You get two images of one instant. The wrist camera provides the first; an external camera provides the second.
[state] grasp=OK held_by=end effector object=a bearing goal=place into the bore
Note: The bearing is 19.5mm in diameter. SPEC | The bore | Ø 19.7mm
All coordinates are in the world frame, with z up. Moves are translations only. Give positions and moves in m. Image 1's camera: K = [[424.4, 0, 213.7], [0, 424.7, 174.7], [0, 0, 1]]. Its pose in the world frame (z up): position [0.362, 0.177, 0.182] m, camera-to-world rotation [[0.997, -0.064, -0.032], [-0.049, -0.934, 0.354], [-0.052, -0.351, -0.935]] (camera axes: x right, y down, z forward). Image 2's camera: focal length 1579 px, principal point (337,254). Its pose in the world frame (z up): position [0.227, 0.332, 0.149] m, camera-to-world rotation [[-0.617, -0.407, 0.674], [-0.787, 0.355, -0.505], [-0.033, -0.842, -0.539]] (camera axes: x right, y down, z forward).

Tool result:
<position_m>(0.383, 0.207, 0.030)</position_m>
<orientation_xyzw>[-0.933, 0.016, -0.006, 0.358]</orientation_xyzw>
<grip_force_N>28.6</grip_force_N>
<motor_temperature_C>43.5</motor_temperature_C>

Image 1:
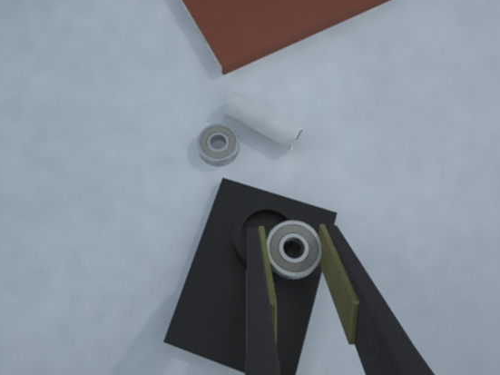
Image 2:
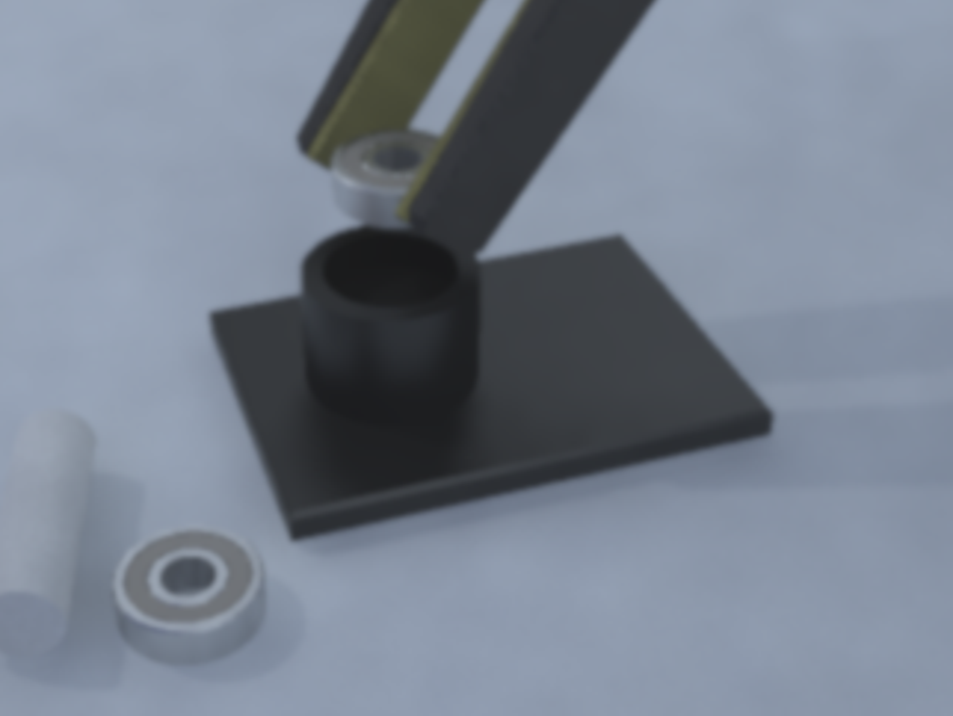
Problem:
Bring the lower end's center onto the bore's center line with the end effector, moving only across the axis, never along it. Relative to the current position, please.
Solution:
(-0.007, 0.008, 0.000)
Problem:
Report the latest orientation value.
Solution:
[-0.933, 0.016, -0.006, 0.358]
